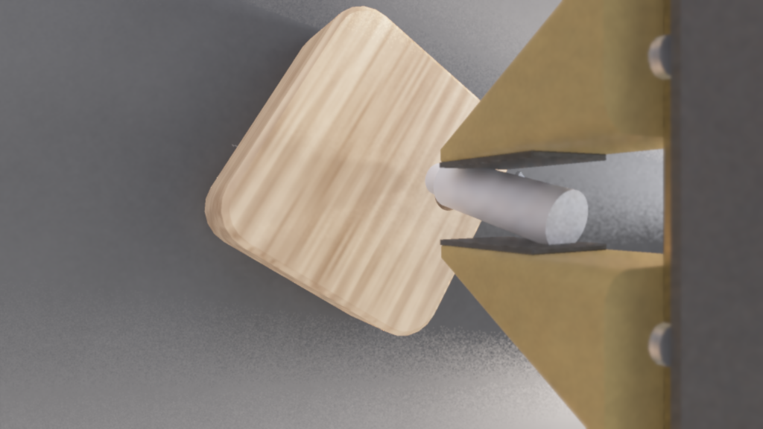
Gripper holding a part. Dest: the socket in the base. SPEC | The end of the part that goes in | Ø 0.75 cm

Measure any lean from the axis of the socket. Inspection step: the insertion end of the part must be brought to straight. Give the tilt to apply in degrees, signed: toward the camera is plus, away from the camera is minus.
-6.0°
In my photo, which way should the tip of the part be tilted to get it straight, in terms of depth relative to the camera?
Away from the camera
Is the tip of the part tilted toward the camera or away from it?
toward
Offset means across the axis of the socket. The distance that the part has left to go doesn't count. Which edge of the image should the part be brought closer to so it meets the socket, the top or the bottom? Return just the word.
bottom
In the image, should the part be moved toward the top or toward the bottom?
Bottom
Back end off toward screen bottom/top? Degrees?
Toward screen bottom, 14.7°
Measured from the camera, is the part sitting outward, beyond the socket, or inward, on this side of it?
Inward
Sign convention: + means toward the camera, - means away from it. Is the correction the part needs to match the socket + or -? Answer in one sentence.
The correction is -.
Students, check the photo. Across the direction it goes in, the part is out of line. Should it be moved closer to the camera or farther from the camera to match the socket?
Farther
